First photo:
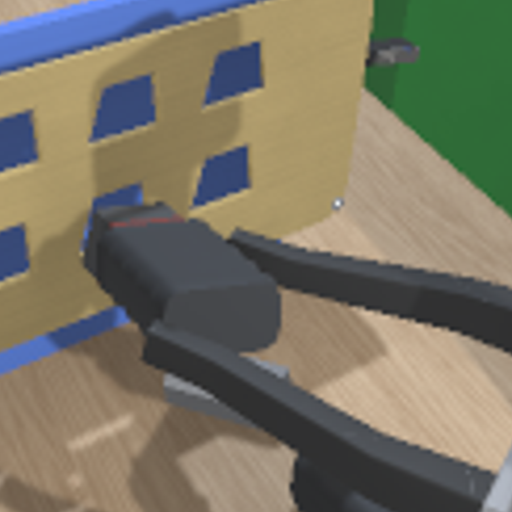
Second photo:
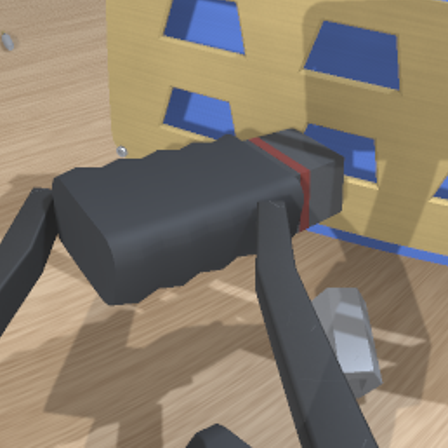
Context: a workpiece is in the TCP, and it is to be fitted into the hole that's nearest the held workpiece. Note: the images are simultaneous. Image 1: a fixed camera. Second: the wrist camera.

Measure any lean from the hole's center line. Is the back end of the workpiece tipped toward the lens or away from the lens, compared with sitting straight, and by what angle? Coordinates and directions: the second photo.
Toward the lens, 3.2°
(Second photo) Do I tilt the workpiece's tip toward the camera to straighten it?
Yes.
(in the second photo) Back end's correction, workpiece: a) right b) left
a
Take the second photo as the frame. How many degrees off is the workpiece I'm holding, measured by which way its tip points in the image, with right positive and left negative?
29.1°
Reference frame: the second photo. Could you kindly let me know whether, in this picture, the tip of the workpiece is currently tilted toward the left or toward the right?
The tip is tilted toward the right.
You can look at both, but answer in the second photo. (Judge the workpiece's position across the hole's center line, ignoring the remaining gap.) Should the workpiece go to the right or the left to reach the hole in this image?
The right
